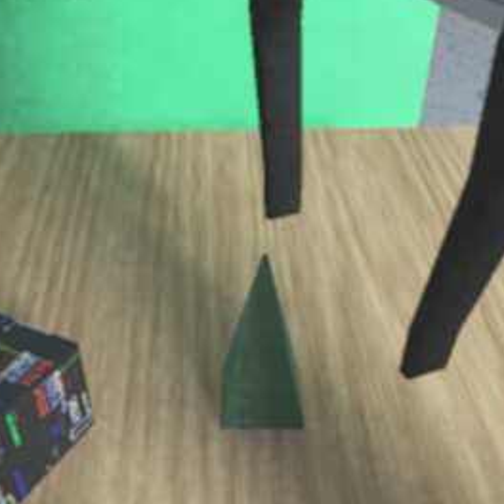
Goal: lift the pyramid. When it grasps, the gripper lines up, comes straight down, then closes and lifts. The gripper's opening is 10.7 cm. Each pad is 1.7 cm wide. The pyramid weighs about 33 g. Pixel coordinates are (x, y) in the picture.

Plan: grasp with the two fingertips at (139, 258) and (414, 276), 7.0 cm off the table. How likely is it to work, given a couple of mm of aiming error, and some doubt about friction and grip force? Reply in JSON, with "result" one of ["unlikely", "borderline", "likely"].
{"result": "likely"}
